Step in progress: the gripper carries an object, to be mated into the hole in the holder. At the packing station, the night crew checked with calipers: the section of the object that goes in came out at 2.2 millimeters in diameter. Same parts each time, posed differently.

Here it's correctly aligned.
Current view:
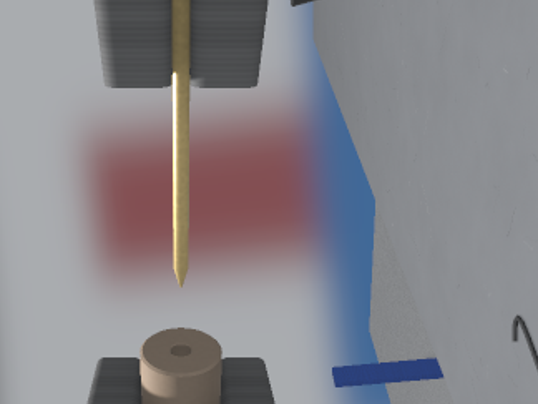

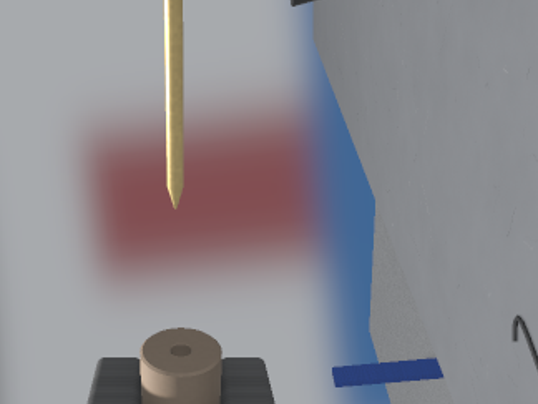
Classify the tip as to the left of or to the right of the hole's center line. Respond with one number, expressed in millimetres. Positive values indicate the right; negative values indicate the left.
-1

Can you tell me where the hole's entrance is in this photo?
(180, 349)

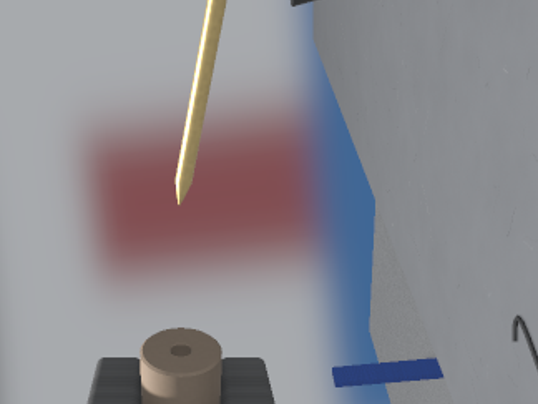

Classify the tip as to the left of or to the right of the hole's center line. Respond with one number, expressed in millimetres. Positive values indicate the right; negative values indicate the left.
0

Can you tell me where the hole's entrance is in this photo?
(180, 349)

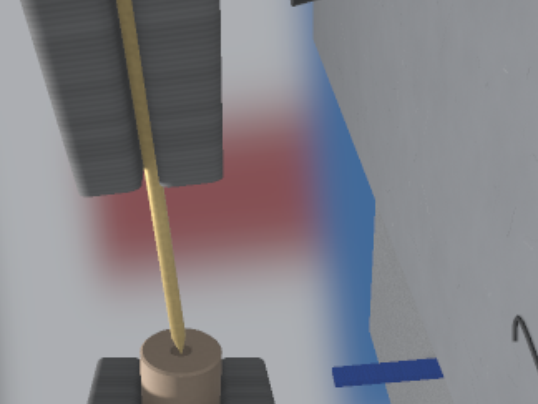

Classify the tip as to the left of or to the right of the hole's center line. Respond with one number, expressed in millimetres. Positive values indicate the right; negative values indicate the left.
0

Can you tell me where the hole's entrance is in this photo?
(180, 349)

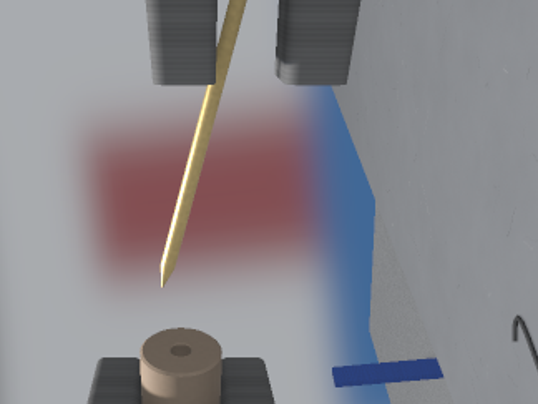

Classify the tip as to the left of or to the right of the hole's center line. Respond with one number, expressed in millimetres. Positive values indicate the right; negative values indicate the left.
-3

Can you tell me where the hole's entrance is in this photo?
(180, 349)

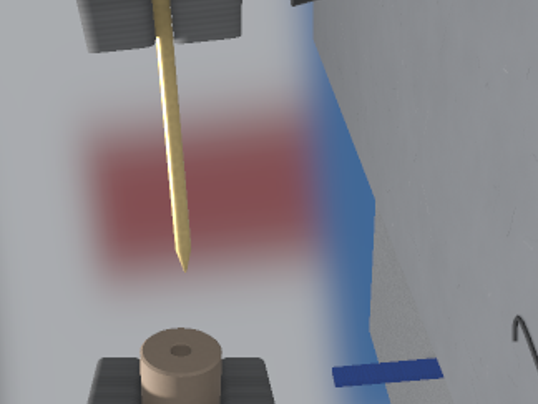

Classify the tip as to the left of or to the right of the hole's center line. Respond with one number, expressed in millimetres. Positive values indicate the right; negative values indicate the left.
+1

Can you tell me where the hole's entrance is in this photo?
(180, 349)

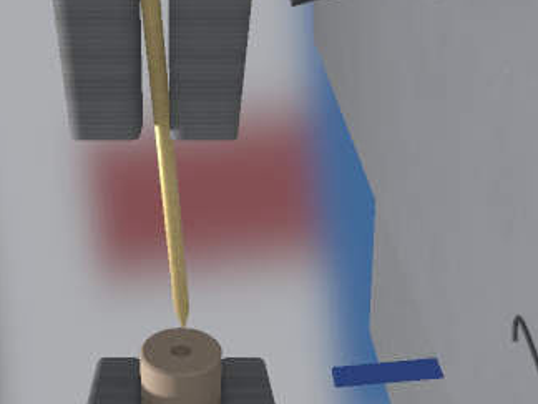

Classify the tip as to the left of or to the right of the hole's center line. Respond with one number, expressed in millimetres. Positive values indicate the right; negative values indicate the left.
0

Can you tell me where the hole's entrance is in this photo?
(180, 349)

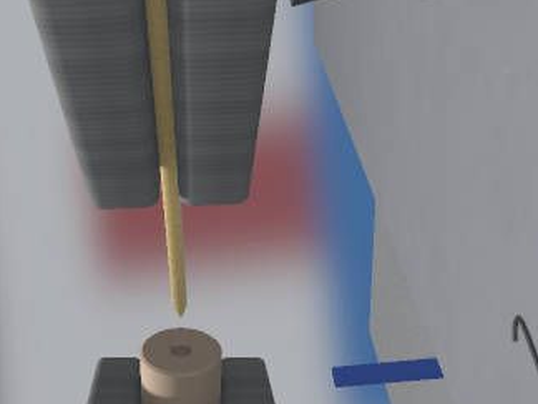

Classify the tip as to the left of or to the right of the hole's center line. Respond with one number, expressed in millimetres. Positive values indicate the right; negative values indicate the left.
0

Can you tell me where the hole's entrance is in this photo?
(180, 349)
